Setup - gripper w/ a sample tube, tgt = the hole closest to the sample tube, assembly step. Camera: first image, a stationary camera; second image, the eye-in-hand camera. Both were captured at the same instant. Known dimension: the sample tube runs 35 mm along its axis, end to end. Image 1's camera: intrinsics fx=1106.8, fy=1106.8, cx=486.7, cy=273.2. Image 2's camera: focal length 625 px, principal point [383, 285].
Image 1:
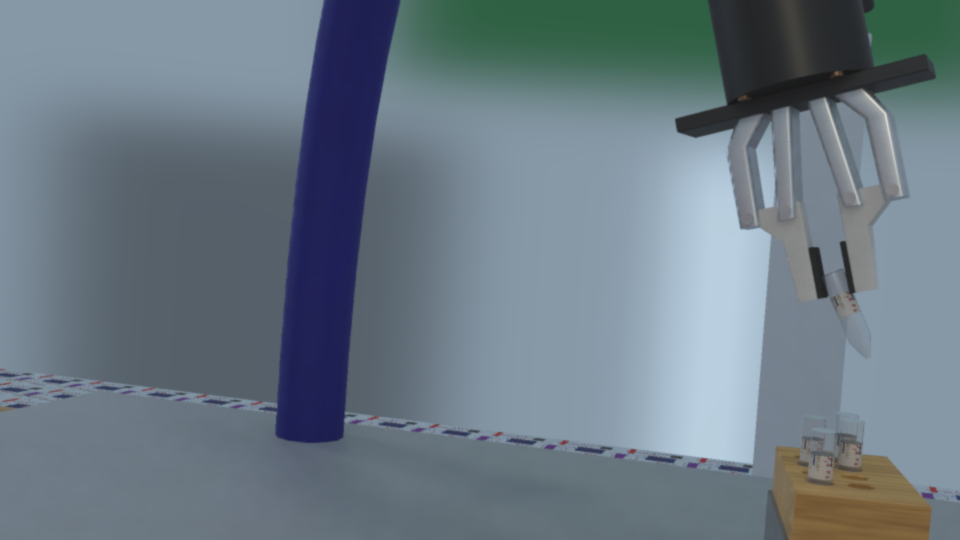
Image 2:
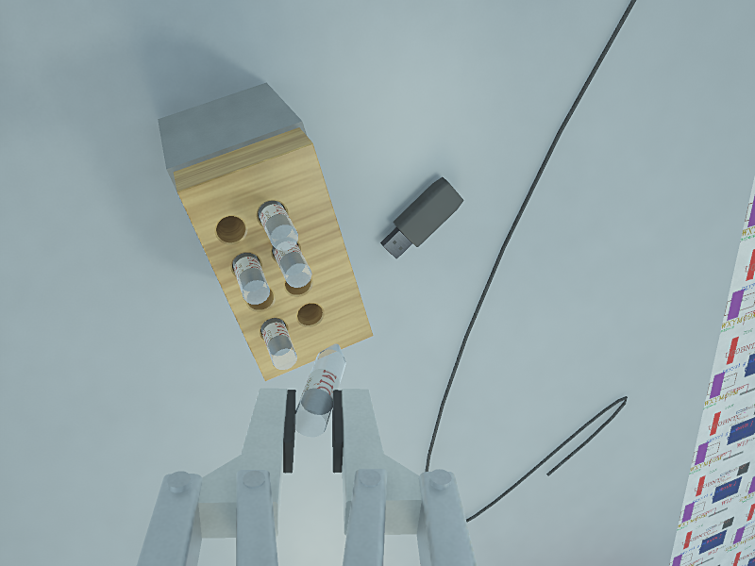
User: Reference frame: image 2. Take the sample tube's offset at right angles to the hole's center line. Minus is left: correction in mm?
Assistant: -1.8 mm
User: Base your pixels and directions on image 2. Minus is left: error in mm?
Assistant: 1.8 mm
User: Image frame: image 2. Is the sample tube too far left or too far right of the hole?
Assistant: right
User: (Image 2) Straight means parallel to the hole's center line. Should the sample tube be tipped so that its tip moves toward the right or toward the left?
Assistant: Its tip should move toward the left.
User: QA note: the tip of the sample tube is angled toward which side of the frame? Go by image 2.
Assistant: Right
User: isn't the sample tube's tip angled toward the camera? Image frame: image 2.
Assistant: no
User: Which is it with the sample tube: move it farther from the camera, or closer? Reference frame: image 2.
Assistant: Move it farther from the camera, 2.0 mm.
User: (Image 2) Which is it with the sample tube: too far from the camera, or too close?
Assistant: Too close to the camera, 2.0 mm.
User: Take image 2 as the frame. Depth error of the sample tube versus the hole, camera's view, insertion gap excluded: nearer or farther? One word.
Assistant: nearer
